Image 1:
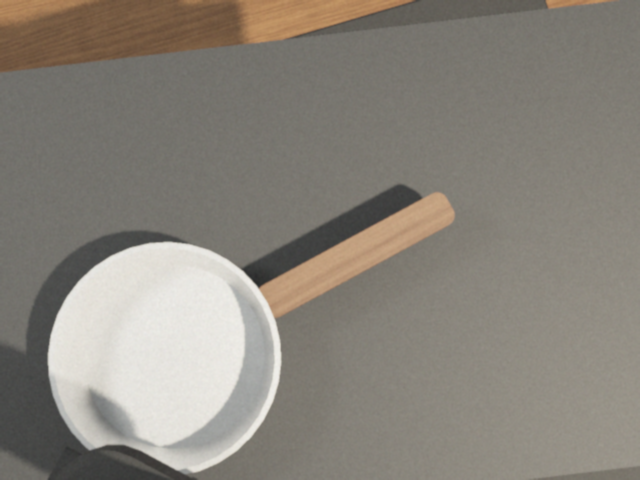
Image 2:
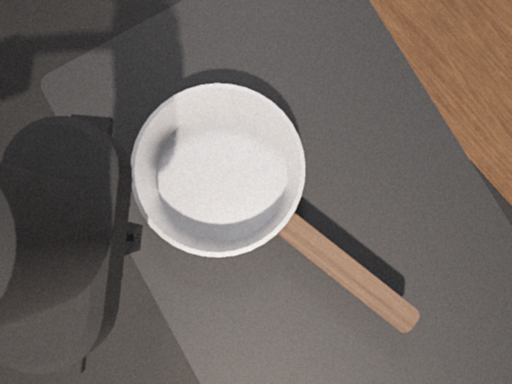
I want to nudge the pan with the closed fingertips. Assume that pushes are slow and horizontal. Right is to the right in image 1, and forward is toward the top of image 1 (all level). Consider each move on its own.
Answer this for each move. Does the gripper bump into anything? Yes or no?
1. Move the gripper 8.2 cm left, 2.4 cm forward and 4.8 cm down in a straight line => Yes
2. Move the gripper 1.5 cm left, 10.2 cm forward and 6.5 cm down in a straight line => Yes
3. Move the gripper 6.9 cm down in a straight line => Yes
